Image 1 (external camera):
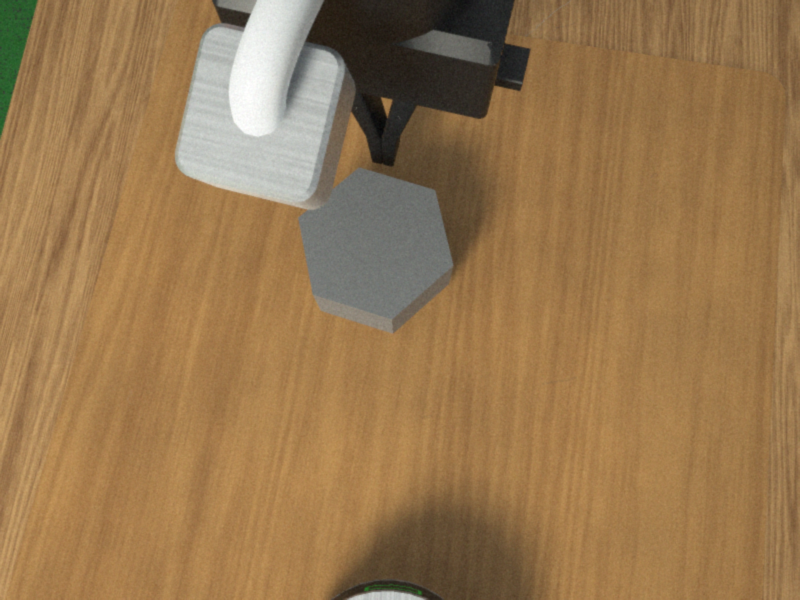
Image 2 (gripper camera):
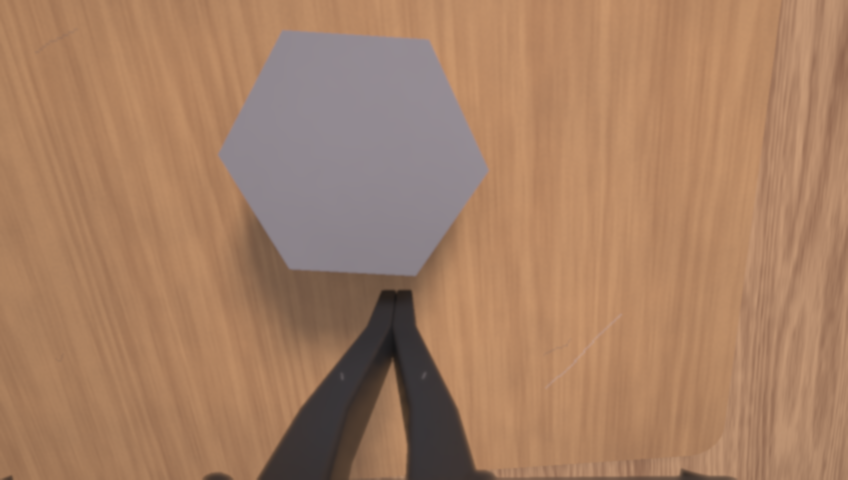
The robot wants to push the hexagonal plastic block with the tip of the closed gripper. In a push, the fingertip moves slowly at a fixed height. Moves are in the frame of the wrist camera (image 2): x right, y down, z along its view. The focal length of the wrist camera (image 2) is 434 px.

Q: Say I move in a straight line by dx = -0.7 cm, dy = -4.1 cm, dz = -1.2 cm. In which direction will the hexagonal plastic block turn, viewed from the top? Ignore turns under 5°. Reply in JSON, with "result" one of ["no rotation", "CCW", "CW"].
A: {"result": "no rotation"}
